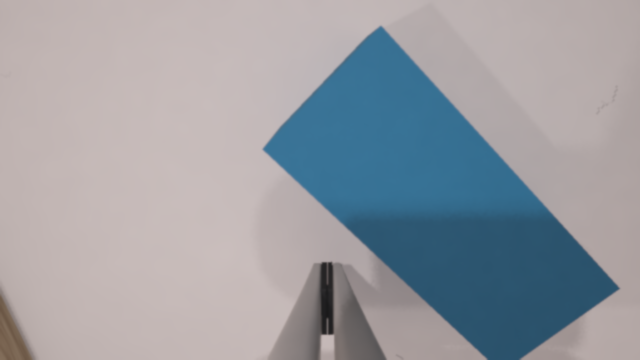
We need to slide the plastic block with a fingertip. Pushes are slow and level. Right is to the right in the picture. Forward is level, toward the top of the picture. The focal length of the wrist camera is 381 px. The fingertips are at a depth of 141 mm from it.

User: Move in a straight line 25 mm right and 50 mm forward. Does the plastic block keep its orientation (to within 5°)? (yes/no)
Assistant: no

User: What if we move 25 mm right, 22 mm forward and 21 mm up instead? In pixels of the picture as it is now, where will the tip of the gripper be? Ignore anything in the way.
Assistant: (412, 256)

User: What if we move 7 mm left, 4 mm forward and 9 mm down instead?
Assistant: (309, 261)

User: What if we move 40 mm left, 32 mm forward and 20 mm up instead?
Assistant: (193, 221)
